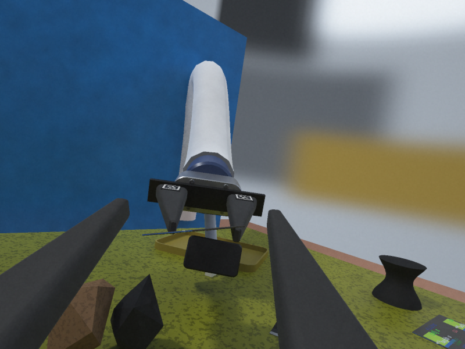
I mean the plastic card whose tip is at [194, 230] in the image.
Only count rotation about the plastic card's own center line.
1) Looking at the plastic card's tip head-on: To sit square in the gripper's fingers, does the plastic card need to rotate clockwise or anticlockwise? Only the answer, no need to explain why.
Clockwise
